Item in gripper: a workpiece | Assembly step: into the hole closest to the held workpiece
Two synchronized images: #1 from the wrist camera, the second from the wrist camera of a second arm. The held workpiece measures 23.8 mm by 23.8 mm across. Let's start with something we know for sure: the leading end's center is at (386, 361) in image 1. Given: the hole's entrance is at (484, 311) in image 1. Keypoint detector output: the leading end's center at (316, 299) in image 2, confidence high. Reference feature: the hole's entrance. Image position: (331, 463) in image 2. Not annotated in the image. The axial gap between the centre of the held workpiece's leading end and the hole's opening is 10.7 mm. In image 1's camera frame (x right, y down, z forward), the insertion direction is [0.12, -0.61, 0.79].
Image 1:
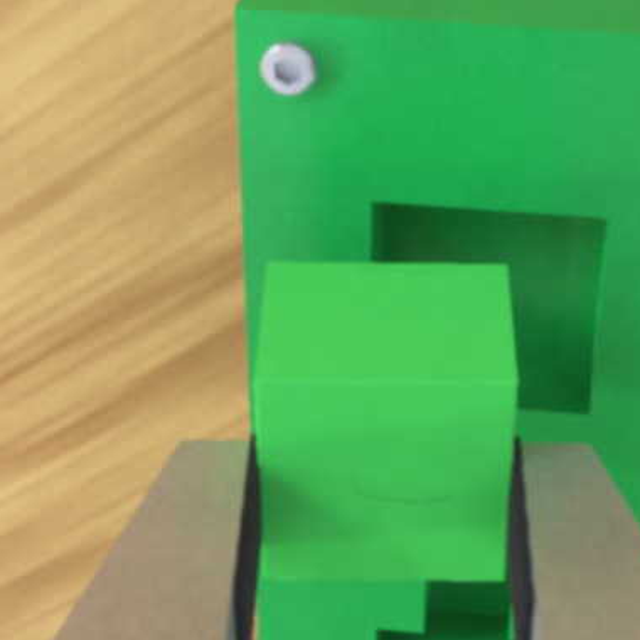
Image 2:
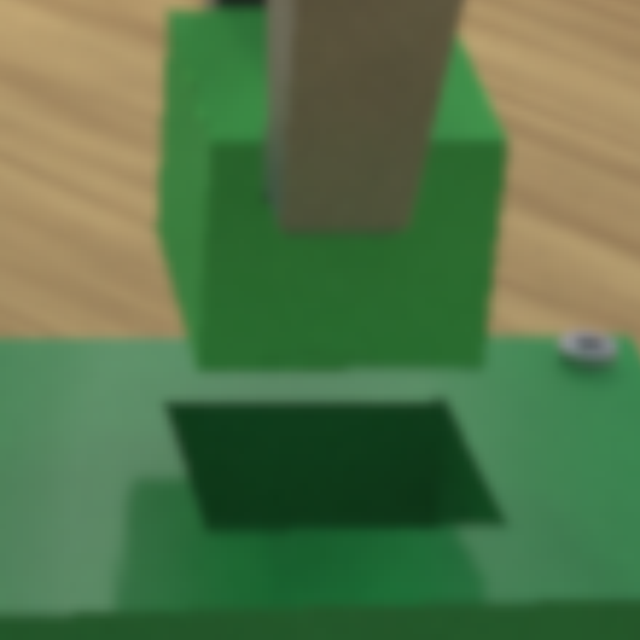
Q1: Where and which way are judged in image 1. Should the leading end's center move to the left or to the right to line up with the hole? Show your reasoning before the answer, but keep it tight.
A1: Leading end at (386, 361), hole at (484, 311)
Gap along the axis ≈ 10.7 mm
Pushed straight in, it lands at (397, 307)
Its miss has a component of 85.7 px to the left
Scale that way ≈ 9.25 px/mm
Offset = 85.7 / 9.25 = 9.3 mm
So: right
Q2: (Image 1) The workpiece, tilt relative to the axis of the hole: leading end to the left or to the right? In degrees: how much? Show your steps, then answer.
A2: Leading end at (386, 361)
20 mm back along its center line: (385, 480)
If it were straight, that would be at (361, 477)
The difference has a component of 24.0 px to the right
At about 10.54 px/mm, that's 24.0 / 10.54 = 2.3 mm
Its back end leans asin(2.3 / 20) = 7° that way, so its leading end points to the left
So: left, 7 deg
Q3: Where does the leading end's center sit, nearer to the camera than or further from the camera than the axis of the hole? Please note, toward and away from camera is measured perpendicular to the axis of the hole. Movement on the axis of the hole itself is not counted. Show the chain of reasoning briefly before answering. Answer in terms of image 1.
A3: Image 1: leading end at (386, 361), hole at (484, 311)
Image 2: leading end at (316, 299), hole at (331, 463)
Let g be the gap along the axis, d the offset away from image 1's camera, and s the offset to the right in image 1
s ≈ -9.3 mm
In image 1 it looks 6.5 mm out along the axis: 0.53 g + 0.85 d + 0.04 s = 6.5
In image 2 it looks 13.6 mm out along the axis: 0.91 g - 0.04 d - 0.42 s = 13.6
Solving: g = 10.7 mm, d = 1.4 mm
So: further
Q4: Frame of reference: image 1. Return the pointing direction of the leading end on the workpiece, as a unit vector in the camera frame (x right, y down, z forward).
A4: [0.00, -0.62, 0.79]
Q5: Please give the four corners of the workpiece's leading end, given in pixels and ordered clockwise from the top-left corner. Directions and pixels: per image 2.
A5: (155, 232), (427, 229), (484, 369), (196, 374)
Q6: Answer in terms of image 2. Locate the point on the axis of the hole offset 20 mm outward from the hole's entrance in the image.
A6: (347, 238)
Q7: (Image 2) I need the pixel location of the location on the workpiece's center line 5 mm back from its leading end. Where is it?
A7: (320, 246)
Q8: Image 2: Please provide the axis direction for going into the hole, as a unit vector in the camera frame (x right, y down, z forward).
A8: [-0.10, 0.87, 0.47]
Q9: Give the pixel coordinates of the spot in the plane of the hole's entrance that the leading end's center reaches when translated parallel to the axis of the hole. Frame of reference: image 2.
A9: (308, 416)
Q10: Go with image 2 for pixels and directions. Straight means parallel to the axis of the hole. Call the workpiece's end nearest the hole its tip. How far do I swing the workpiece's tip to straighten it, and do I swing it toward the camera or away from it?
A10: 6°, toward the camera
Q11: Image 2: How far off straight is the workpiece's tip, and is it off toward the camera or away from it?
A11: 6°, away from the camera
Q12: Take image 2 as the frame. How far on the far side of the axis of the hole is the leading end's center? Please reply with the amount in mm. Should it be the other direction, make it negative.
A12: 9.1
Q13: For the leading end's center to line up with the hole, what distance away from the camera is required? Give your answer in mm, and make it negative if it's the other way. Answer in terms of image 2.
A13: -9.1
